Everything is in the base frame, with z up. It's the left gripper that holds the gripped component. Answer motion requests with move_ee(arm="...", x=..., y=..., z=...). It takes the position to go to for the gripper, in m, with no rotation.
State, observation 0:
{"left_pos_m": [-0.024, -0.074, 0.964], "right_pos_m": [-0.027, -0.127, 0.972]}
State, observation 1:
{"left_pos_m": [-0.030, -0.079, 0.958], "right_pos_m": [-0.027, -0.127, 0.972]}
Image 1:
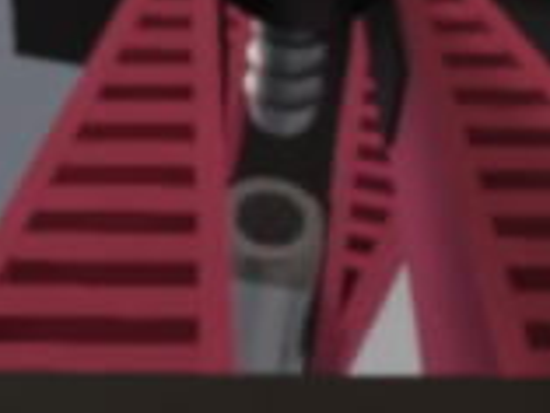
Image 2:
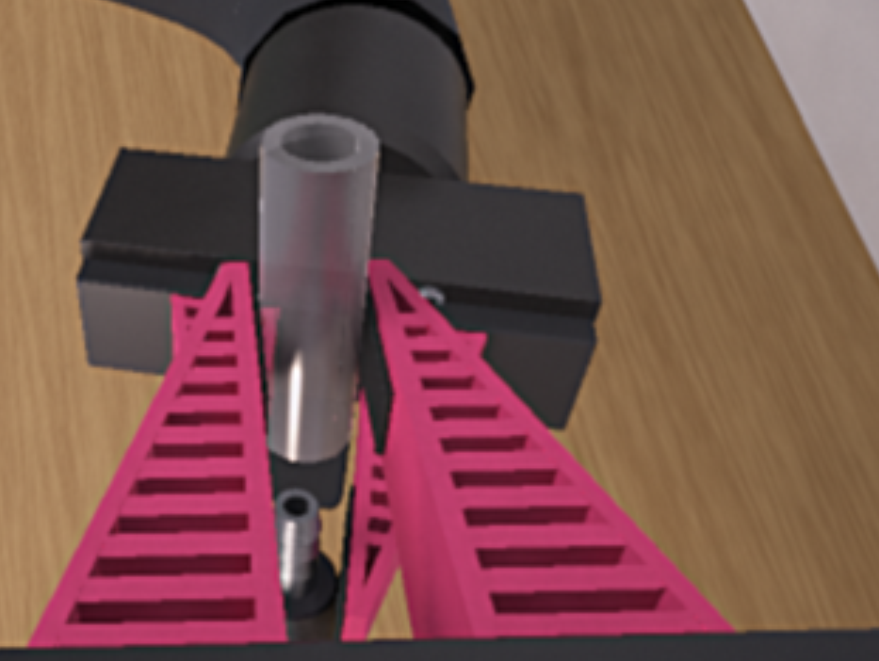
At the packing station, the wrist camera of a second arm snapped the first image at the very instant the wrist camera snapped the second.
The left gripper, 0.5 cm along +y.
move_ee(arm="left", x=-0.030, y=-0.074, z=0.958)
